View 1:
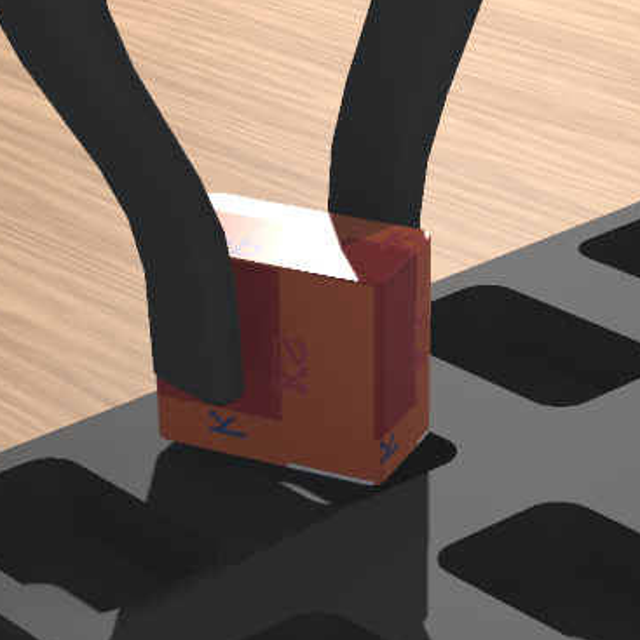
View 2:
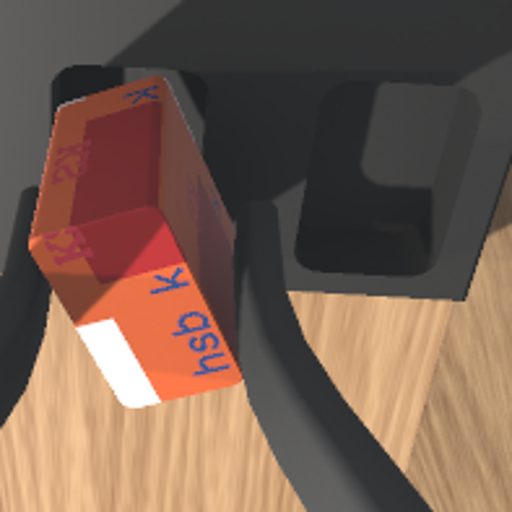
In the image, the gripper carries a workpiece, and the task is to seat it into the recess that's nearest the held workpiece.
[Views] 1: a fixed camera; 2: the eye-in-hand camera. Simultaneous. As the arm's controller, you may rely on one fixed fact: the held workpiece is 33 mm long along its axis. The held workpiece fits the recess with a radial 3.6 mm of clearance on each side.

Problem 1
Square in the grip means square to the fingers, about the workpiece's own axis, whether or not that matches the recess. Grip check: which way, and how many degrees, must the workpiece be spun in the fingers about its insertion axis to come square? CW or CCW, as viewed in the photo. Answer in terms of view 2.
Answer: CW 24°

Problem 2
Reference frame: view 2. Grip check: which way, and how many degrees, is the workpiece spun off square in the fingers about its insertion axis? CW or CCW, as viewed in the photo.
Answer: CCW 24°

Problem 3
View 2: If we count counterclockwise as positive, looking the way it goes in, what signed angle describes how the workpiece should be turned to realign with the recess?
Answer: -24°

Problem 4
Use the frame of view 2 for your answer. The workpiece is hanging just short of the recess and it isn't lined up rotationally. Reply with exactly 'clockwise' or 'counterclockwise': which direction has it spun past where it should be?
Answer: counterclockwise

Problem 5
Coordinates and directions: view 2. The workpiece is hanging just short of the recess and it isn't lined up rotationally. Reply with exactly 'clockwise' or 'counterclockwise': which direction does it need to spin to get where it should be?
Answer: clockwise

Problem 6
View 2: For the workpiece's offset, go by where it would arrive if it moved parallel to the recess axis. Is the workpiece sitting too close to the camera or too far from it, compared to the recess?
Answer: Too close

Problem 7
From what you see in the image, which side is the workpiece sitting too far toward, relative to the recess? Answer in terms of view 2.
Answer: The right

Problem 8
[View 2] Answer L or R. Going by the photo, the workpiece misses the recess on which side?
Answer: R

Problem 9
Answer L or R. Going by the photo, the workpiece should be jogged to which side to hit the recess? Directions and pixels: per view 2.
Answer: L

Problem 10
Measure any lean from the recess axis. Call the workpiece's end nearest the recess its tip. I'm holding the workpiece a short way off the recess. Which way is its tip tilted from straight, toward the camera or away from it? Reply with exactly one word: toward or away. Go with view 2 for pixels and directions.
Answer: away

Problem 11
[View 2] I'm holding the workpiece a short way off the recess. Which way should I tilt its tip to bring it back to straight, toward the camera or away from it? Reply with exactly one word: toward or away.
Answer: toward

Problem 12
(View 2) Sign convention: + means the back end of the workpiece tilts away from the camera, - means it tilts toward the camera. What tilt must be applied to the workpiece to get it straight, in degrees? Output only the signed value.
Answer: +2
